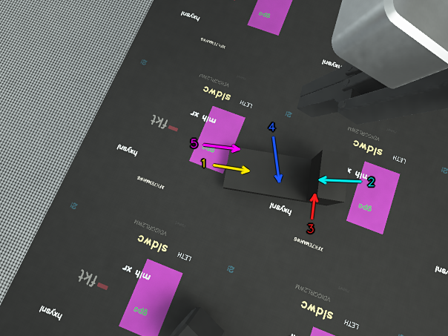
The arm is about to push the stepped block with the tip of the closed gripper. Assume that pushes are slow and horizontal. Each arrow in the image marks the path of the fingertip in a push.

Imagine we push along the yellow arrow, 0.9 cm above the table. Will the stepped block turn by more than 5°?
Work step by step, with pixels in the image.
The push goes from (213, 165) to (248, 170).
In the image, it goes mostly right.
The center of mass is at (297, 177).
The push's line passes through the center of mass.
Pushing right, through the center of mass, slides it with almost no turn.
Answer: No.
